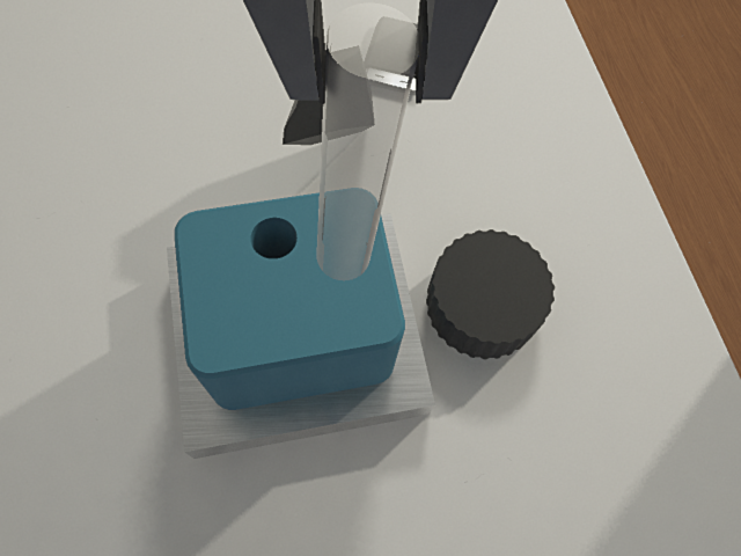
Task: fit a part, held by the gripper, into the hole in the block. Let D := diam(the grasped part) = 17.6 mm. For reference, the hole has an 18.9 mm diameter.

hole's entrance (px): [273, 237]
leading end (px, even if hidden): [343, 256]
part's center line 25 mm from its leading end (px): [347, 224]
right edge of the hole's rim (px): [297, 235]
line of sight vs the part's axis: 23°
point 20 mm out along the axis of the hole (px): [269, 214]
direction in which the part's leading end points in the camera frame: [-0.09, 0.36, 0.93]
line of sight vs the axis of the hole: 27°
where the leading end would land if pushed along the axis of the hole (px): [342, 303]
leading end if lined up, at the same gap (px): [262, 181]
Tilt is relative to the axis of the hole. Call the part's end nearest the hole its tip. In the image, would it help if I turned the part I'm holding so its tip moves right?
Yes
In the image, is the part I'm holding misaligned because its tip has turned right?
No
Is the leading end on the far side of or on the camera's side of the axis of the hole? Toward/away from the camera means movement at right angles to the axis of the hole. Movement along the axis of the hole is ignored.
camera's side
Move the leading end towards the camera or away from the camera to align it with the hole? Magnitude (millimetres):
31.4 mm away
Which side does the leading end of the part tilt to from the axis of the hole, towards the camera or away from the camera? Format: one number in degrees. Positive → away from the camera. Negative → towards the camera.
2
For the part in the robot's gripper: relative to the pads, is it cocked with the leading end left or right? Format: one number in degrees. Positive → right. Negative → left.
-5
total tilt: 3°
